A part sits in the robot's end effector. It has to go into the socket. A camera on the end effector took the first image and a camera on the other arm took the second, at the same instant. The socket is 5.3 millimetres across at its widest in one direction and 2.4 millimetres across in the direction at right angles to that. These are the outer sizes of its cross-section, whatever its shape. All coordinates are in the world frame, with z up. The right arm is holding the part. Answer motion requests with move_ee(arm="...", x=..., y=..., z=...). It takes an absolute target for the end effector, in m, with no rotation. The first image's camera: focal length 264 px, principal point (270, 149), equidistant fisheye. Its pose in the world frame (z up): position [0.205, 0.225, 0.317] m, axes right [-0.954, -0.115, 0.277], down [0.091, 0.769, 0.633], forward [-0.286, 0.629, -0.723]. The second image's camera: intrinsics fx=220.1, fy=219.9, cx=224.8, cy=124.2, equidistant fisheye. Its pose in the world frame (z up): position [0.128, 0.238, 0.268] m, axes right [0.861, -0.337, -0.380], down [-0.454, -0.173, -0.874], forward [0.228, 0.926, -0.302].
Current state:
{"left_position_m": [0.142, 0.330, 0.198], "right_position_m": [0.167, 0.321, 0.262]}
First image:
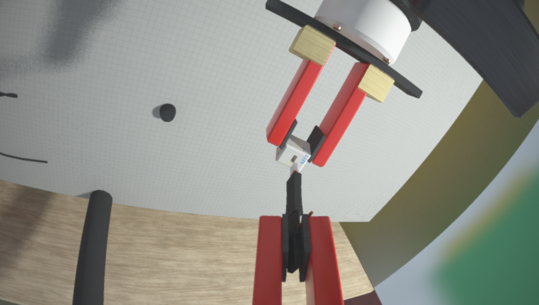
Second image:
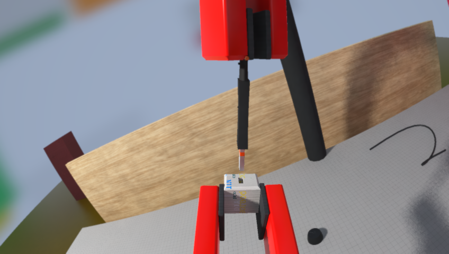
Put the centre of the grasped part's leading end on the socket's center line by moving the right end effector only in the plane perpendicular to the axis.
move_ee(arm="right", x=0.167, y=0.321, z=0.262)

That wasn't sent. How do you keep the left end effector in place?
move_ee(arm="left", x=0.142, y=0.330, z=0.198)
